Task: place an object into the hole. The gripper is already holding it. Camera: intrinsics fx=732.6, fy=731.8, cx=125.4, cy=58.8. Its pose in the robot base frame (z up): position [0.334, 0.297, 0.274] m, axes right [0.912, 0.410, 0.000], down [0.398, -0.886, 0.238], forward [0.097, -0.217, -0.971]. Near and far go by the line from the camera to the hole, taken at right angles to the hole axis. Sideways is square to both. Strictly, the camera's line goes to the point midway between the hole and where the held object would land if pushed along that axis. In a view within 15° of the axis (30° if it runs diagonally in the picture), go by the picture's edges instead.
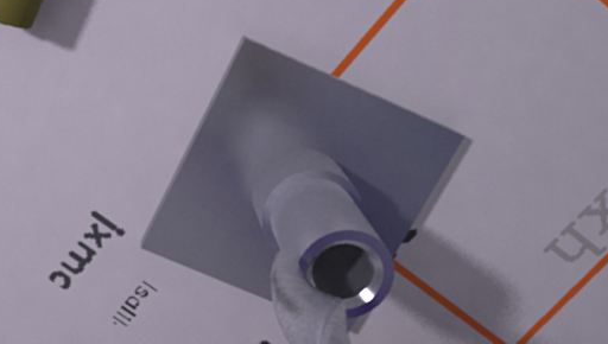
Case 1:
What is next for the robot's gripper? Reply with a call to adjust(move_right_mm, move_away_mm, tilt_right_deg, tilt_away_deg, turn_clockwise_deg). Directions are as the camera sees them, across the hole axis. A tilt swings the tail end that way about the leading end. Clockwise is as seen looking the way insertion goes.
adjust(9.8, 6.1, -5, 5, 0)
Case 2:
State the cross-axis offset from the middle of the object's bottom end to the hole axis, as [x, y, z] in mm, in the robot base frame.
[11.0, 3.7, 0.0]
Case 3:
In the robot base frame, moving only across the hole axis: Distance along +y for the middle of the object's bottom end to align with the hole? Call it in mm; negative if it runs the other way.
+3.7
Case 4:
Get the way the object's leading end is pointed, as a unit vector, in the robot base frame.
[0.02, -0.12, -0.99]
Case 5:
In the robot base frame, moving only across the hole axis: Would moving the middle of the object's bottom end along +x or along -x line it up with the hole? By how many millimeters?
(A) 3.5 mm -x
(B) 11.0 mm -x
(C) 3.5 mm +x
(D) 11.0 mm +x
D
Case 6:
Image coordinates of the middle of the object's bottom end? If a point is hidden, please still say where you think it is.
(289, 277)
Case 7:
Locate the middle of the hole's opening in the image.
(344, 275)
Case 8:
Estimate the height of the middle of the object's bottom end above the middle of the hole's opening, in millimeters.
2.7 mm
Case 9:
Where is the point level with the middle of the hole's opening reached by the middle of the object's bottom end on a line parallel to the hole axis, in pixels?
(286, 270)
